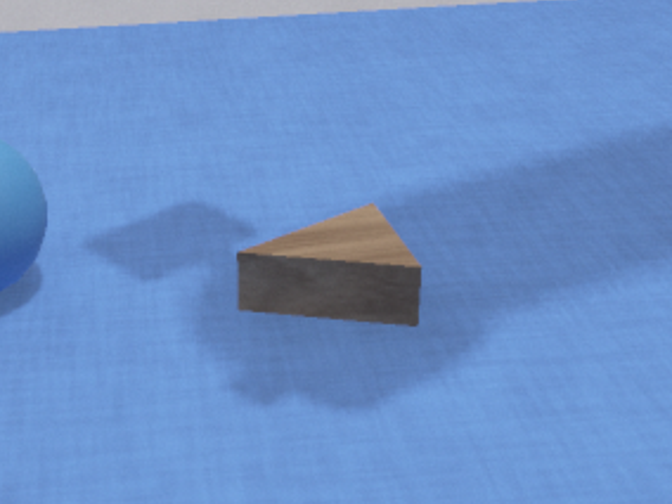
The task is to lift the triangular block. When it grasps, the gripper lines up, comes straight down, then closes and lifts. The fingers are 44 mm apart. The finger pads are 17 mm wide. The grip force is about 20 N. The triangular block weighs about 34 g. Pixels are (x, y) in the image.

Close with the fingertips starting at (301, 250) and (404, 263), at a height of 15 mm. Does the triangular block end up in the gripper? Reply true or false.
false
